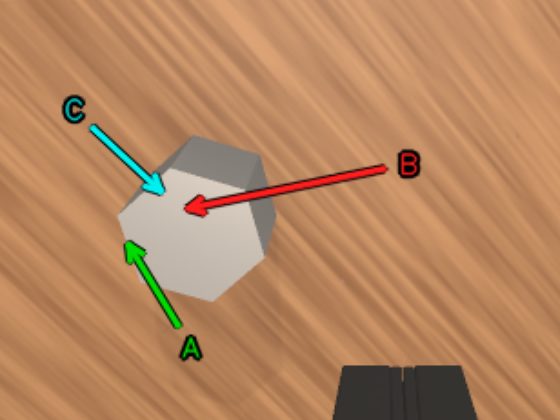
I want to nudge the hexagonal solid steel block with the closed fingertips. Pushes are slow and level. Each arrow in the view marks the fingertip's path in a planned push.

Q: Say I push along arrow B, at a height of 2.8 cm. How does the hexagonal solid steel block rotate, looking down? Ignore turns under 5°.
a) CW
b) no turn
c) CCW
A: c
